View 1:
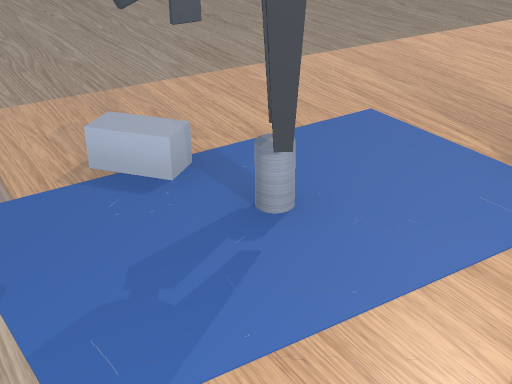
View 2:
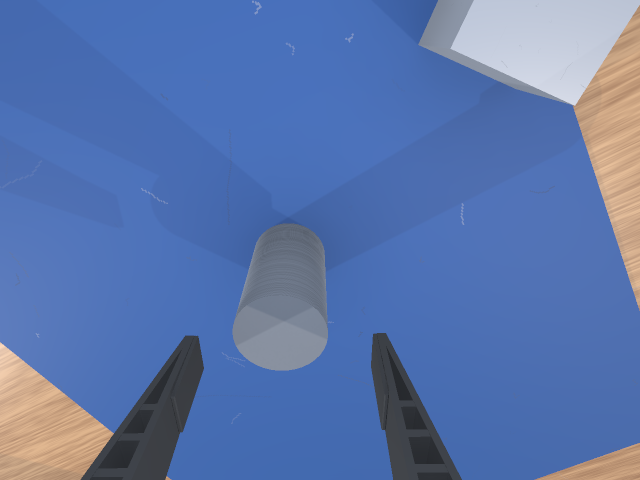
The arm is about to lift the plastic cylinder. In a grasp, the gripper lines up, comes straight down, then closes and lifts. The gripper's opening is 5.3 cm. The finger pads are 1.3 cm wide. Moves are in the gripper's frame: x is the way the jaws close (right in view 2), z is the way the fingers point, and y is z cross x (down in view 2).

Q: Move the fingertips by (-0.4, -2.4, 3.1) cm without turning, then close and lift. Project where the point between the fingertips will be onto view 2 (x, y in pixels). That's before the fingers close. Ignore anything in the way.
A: (278, 237)

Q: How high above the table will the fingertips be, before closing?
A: 2.4 cm

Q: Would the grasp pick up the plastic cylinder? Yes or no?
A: No

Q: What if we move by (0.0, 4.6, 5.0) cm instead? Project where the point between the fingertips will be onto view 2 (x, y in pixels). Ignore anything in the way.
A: (297, 353)

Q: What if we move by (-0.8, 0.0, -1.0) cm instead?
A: (256, 376)
